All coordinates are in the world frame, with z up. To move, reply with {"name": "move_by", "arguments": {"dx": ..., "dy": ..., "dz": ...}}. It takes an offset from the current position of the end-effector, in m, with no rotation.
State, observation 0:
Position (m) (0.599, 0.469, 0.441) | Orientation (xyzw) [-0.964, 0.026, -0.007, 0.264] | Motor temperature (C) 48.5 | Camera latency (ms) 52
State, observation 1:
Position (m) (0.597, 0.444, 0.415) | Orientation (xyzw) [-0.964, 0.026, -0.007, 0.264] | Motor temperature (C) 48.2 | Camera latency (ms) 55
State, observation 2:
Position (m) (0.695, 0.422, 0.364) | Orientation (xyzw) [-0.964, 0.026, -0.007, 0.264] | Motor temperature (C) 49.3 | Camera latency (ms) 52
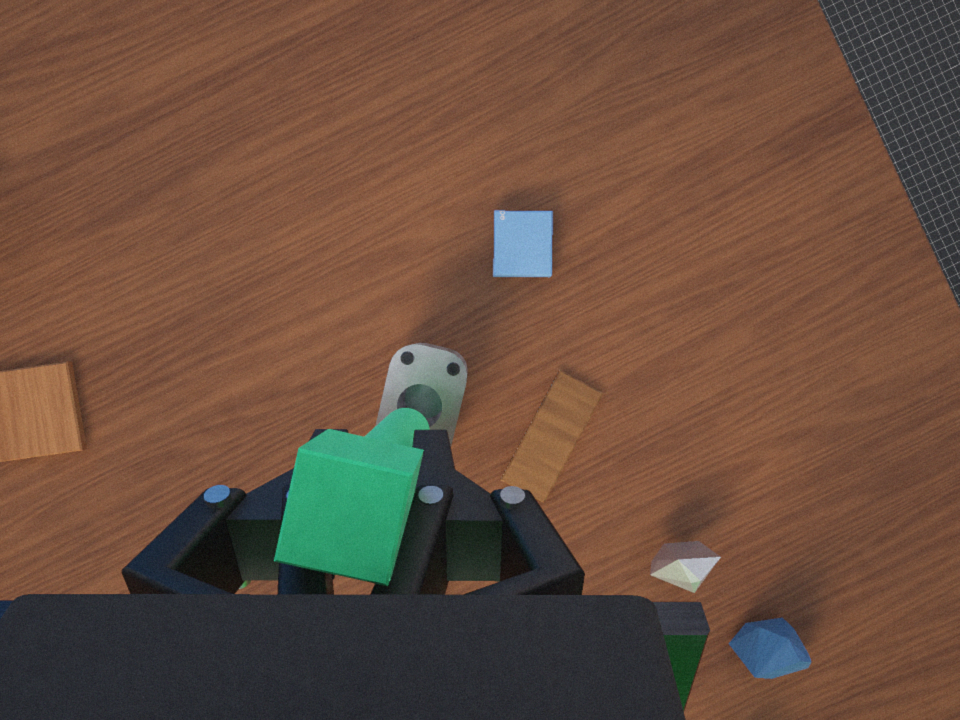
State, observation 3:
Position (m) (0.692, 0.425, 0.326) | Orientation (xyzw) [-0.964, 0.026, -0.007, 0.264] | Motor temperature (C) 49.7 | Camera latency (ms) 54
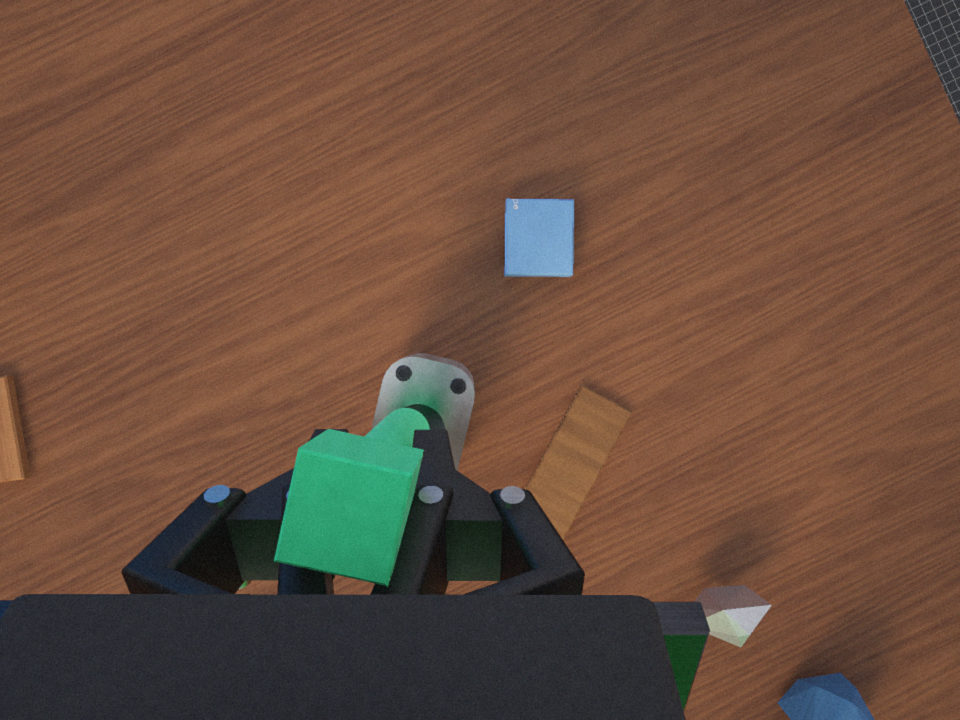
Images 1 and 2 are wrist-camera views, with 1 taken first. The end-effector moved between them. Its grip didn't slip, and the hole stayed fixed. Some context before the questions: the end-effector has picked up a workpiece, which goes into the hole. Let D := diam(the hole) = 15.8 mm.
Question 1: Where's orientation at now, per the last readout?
[-0.964, 0.026, -0.007, 0.264]
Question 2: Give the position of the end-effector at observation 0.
(0.599, 0.469, 0.441)
